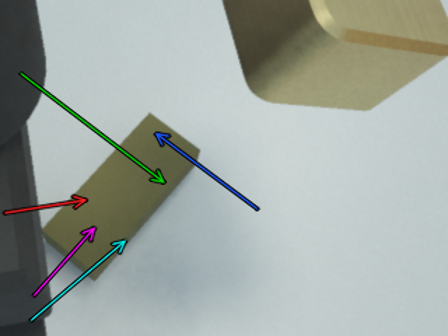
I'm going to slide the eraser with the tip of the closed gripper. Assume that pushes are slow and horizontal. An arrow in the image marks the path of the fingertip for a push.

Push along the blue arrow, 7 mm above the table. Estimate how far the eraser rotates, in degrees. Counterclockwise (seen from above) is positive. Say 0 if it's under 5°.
42
